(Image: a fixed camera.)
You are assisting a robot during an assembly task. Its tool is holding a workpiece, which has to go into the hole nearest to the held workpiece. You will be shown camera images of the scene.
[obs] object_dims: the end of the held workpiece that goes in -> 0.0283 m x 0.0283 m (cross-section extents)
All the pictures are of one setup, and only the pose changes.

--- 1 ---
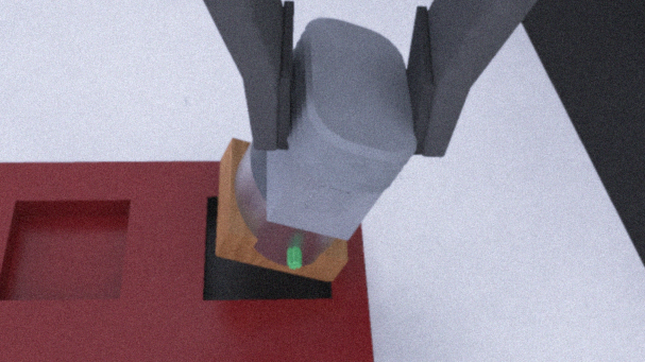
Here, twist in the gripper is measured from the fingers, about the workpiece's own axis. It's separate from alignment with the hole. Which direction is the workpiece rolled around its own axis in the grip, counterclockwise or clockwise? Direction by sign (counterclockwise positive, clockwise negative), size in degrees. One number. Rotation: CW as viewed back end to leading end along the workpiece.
3.0

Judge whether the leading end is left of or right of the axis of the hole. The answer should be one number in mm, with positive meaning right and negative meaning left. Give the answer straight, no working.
1.3

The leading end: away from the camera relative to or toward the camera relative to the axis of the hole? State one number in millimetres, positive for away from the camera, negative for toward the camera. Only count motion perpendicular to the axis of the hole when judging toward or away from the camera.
1.8

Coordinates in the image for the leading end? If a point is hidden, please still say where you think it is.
[272, 222]

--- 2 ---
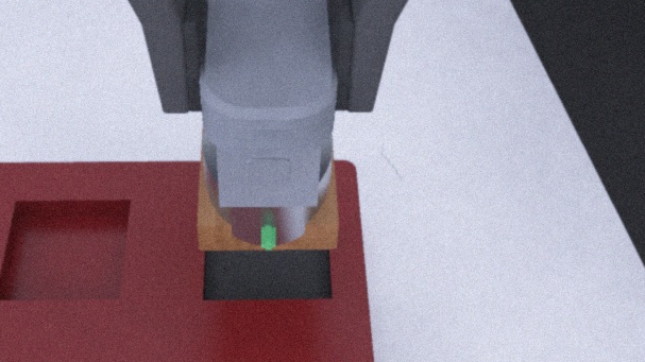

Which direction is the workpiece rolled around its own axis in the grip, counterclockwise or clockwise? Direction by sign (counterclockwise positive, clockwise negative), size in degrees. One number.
0.0

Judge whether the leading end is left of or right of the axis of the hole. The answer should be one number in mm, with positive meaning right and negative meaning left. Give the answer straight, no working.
0.0

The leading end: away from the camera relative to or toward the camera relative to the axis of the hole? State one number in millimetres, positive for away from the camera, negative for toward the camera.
-4.7

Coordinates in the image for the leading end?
[267, 198]

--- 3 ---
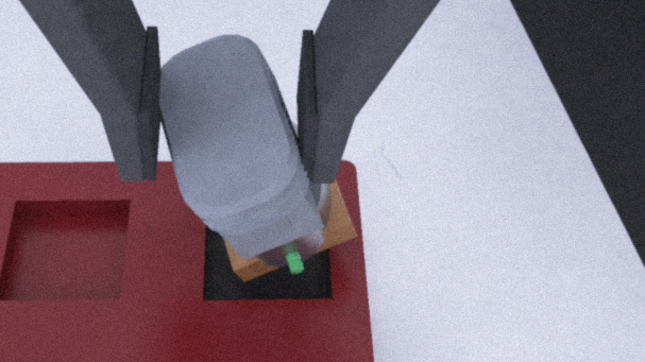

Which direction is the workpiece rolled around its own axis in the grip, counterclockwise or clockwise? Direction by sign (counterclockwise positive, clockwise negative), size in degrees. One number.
17.1

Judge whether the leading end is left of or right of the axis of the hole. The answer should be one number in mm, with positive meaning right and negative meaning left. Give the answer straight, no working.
3.9

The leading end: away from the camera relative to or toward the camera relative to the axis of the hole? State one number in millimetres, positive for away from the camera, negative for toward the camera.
6.1

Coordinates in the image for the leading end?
[284, 208]

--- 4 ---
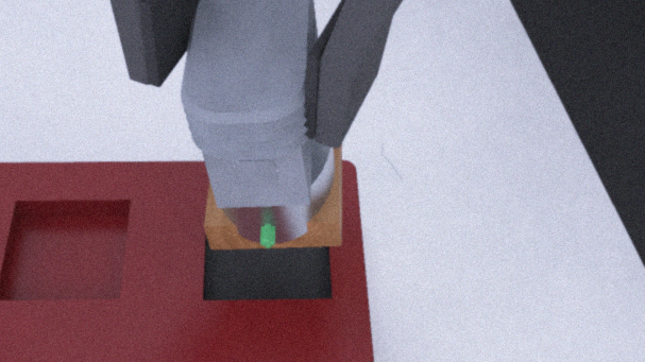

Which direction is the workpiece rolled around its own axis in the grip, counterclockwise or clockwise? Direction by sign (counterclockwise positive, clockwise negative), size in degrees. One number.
21.0

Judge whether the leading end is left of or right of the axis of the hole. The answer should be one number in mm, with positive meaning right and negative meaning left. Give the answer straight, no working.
2.8

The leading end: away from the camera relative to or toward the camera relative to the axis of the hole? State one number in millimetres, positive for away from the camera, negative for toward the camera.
-0.3

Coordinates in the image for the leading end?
[279, 198]
